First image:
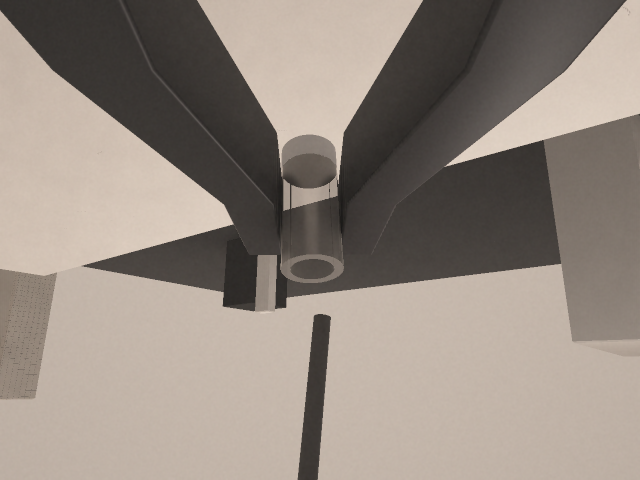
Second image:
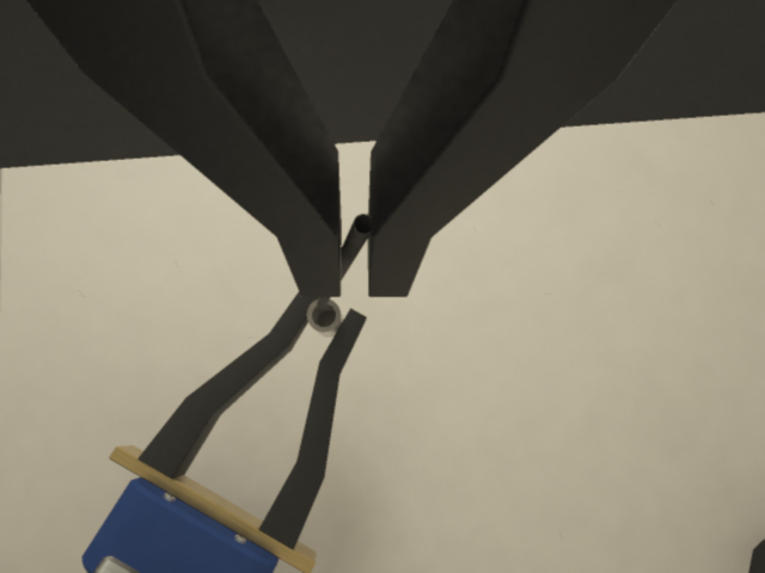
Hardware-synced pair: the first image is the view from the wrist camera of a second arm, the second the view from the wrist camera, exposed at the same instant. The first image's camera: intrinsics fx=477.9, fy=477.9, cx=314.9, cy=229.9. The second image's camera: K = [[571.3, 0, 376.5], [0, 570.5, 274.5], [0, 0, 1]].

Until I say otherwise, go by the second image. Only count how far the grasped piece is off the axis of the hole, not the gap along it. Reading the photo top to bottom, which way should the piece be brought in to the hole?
Toward the bottom
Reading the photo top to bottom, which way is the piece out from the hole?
Toward the top
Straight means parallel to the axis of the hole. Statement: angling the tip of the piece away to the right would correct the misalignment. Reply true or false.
true
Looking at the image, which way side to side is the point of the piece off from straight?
Left
